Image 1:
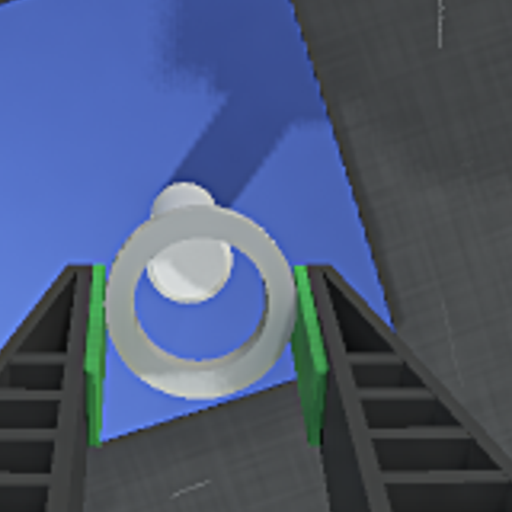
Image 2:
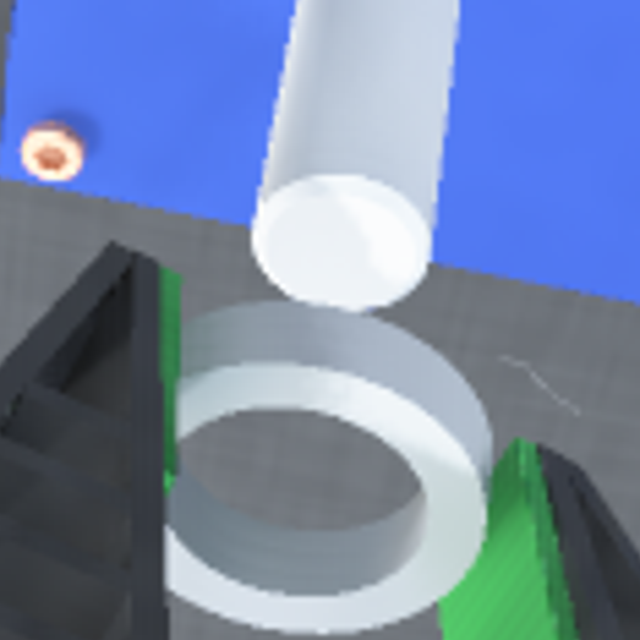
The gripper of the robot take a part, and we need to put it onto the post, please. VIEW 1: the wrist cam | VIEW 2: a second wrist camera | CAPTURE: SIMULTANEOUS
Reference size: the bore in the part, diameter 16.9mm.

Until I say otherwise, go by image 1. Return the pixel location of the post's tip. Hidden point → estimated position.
(189, 262)
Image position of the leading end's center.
(199, 297)
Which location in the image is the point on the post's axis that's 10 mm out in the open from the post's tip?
(190, 273)
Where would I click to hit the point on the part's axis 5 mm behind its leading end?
(200, 304)
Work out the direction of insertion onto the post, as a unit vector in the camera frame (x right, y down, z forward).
[0.01, -0.21, 0.98]
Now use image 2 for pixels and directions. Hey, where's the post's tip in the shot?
(339, 253)
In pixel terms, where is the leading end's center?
(304, 439)
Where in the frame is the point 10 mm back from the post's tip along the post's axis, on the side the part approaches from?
(324, 351)
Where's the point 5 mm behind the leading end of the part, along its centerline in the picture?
(294, 495)
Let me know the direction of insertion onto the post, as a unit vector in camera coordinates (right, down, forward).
[0.13, -0.72, 0.68]
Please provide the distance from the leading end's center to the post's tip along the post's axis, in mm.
20.1
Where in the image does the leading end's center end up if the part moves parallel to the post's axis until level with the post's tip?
(336, 233)
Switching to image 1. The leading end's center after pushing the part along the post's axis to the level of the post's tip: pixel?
(196, 271)
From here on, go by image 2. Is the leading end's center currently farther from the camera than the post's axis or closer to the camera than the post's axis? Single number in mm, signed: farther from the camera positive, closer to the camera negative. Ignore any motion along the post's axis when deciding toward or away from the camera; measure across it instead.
-1.7
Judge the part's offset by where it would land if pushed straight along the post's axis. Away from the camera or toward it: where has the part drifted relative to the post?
Toward it
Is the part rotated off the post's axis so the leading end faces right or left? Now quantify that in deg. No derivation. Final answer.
1° right
